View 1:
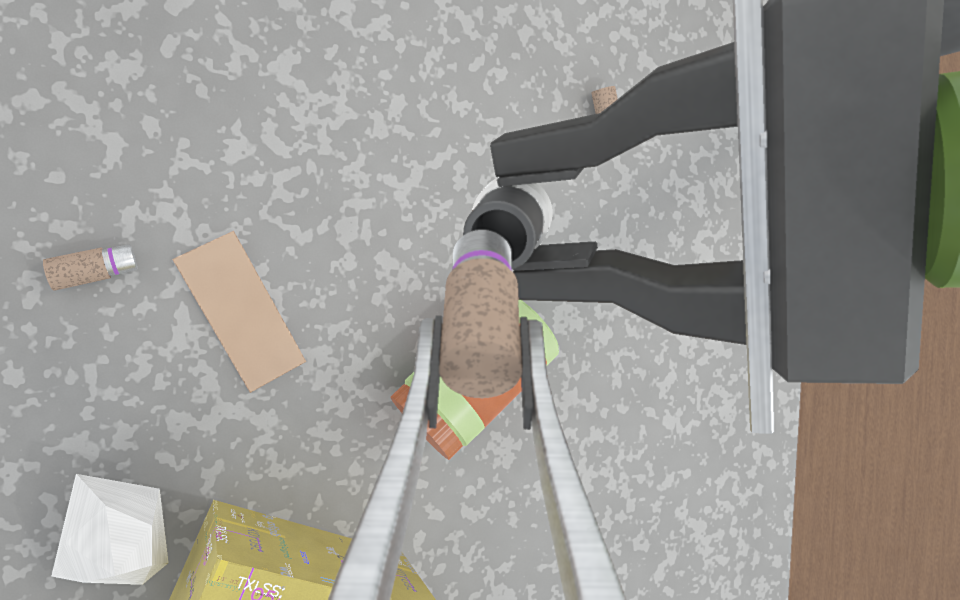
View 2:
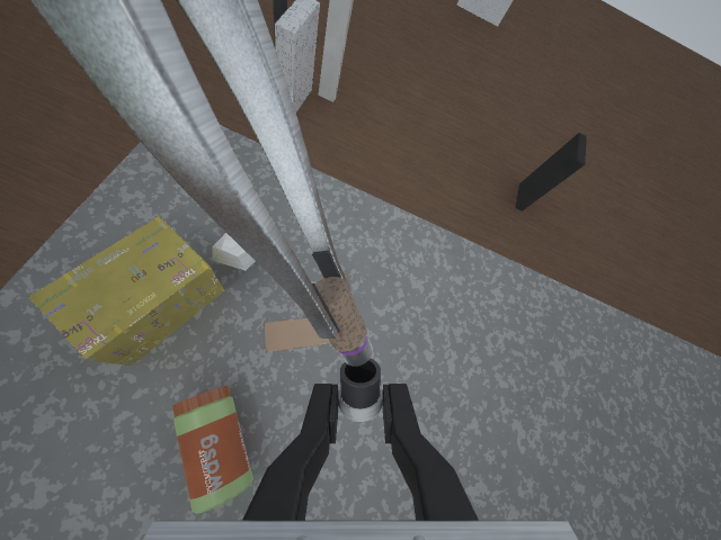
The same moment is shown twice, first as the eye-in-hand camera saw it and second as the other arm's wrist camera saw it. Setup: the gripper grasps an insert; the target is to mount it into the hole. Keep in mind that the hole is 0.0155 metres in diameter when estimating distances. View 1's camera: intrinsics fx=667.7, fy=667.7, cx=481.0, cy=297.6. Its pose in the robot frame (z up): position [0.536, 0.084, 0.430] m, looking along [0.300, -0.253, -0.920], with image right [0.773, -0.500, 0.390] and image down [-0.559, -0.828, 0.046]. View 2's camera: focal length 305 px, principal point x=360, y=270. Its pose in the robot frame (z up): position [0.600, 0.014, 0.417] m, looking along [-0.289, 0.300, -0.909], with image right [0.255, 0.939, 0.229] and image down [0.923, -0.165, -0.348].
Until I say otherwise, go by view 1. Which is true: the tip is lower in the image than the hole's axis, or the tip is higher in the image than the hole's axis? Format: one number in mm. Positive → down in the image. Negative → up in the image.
+2
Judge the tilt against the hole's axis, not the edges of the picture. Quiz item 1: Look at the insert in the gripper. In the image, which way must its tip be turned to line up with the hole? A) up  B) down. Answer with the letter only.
B
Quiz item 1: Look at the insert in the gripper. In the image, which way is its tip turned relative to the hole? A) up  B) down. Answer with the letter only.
A
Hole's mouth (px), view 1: x=498, y=237
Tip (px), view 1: x=482, y=252
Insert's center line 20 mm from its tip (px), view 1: x=481, y=303
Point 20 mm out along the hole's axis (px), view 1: x=481, y=264
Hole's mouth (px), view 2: x=360, y=370
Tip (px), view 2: x=358, y=353
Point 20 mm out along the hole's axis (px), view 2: x=360, y=338
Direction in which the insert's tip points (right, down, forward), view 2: [0.31, 0.75, 0.59]
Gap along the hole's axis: 8 mm
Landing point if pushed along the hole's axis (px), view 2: x=358, y=365
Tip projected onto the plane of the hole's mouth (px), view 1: x=489, y=241
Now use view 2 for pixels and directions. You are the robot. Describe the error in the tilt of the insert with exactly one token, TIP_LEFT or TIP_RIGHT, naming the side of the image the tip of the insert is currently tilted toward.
TIP_RIGHT
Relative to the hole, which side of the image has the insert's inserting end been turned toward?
Right
